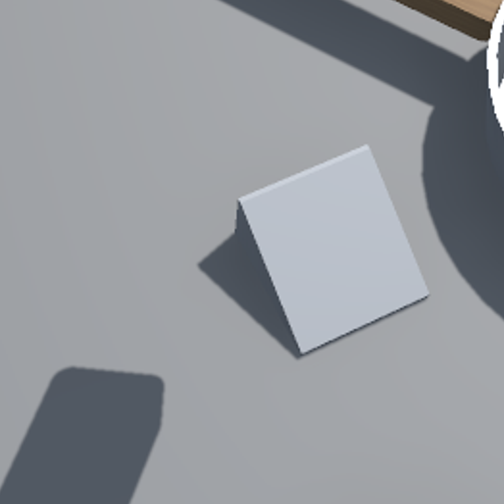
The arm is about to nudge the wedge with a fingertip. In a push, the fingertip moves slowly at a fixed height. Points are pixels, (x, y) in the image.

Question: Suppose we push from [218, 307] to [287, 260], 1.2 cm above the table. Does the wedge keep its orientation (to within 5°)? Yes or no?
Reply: Yes
